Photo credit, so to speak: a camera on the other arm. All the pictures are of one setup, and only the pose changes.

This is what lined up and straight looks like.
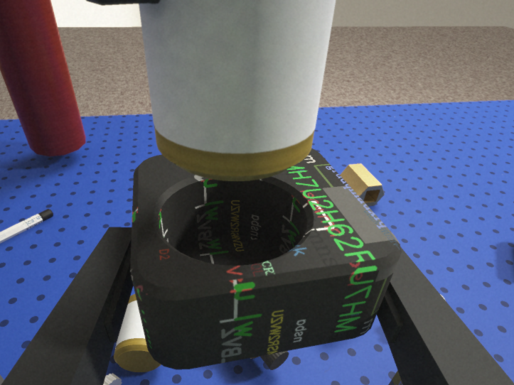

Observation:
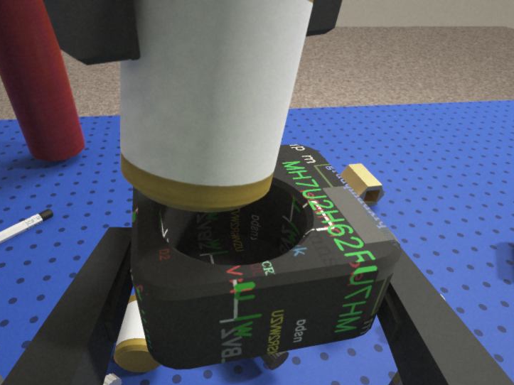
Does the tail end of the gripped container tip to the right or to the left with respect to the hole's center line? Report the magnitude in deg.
right, 8.4°

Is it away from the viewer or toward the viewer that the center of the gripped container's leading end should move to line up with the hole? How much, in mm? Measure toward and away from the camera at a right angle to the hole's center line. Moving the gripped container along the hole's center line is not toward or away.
away, 1 mm
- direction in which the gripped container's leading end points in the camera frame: [-0.16, 0.86, 0.49]
